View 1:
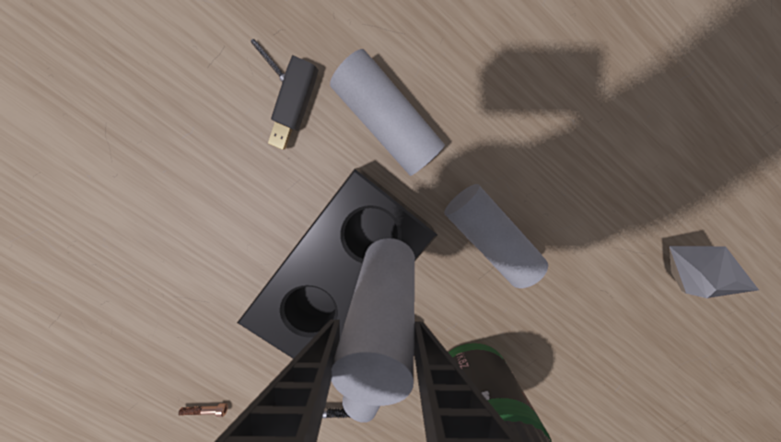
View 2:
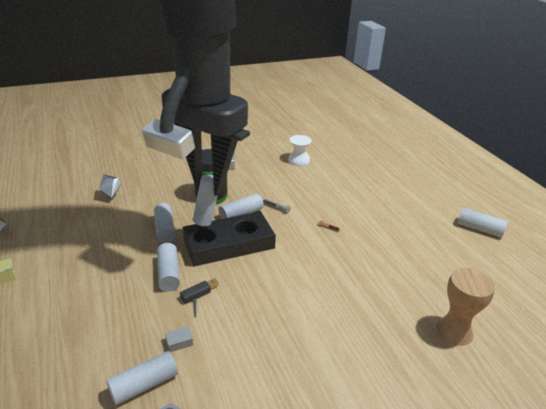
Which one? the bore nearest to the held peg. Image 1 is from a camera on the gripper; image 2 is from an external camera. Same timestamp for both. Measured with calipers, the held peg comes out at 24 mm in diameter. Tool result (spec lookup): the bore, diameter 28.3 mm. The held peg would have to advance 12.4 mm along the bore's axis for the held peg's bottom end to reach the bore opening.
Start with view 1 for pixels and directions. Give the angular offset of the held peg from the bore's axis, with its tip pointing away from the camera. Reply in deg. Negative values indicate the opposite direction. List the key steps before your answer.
Tip at (390, 260)
50 mm back along its center line: (376, 350)
If it were straight, that would be at (392, 318)
The difference has a component of 36.3 px away from the camera
At about 2.87 px/mm, that's 36.3 / 2.87 = 12.6 mm
Its tail end leans asin(12.6 / 50) = 15° that way, so its tip points toward the camera
Answer: -15
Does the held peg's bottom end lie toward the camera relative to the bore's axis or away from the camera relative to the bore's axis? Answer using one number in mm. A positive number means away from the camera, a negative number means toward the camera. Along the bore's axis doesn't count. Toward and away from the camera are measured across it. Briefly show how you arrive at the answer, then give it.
View 1: tip at (390, 260), bore at (371, 235)
View 2: tip at (201, 221), bore at (204, 235)
Let g be the gap along the axis, d the offset away from view 1's camera, and s the offset to the right in view 1
s ≈ 10.2 mm
In view 1 it looks 9.8 mm out along the axis: 0.27 g + 0.95 d - 0.13 s = 9.8
In view 2 it looks 17.7 mm out along the axis: 0.79 g + 0.46 d + 0.42 s = 17.7
Solving: g = 12.2 mm, d = 8.3 mm
Answer: 8.3
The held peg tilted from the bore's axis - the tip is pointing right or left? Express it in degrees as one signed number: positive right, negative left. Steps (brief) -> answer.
Tip at (390, 260)
50 mm back along its center line: (376, 350)
If it were straight, that would be at (392, 318)
The difference has a component of 14.1 px left
At about 3.23 px/mm, that's 14.1 / 3.23 = 4.4 mm
Its tail end leans asin(4.4 / 50) = 5° that way, so its tip points right
Answer: 5
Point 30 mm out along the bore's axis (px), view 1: (367, 255)
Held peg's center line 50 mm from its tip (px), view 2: (209, 186)
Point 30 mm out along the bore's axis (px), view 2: (203, 215)
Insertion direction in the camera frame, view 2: [-0.04, 0.83, 0.56]
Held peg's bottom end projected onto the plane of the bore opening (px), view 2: (202, 228)
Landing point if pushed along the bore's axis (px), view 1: (389, 251)
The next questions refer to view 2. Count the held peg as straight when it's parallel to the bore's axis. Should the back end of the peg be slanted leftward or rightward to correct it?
It should be slanted leftward.
